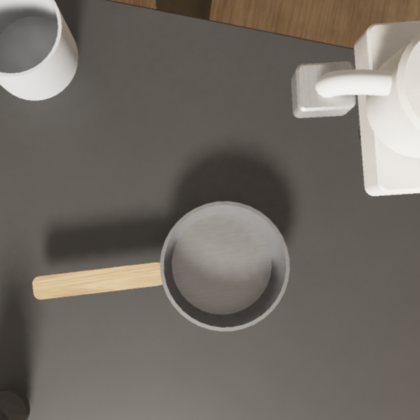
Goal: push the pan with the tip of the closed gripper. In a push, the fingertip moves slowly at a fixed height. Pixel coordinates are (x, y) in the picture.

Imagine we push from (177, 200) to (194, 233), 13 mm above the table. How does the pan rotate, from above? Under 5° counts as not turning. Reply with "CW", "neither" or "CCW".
neither
